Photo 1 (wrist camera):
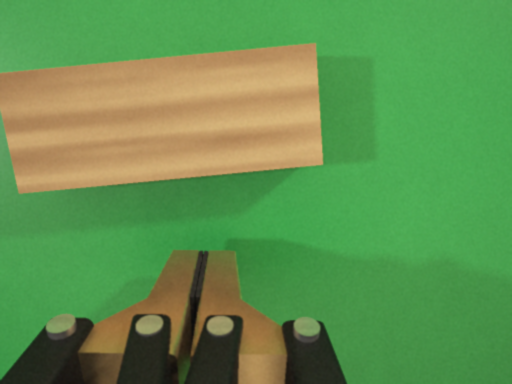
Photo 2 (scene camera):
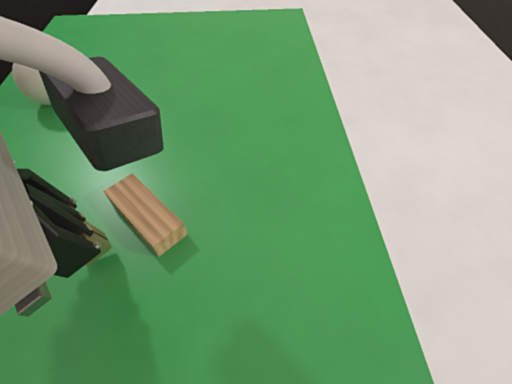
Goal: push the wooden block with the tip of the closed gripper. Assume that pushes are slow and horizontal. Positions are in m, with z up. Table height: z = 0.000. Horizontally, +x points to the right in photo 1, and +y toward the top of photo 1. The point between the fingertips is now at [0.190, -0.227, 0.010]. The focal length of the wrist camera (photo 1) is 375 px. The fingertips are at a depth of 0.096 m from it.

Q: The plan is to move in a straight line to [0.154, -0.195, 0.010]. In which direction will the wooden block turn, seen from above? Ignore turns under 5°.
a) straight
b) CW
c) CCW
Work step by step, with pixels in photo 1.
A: The push goes from [204, 283] to [48, 158].
In photo 1, it goes mostly left.
The center of mass is at [170, 120].
The push's line passes below the center of mass.
Pushing left, below the center of mass, turns it clockwise.
Answer: b

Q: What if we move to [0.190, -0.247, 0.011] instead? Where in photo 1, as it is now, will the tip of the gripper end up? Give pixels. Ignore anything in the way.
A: [206, 357]

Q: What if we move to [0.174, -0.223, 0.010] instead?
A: [141, 268]
